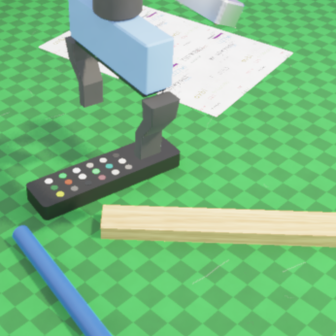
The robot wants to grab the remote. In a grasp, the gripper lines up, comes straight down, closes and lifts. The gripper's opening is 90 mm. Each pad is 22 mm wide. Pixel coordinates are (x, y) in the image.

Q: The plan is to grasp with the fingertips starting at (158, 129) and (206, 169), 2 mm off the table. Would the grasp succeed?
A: No.
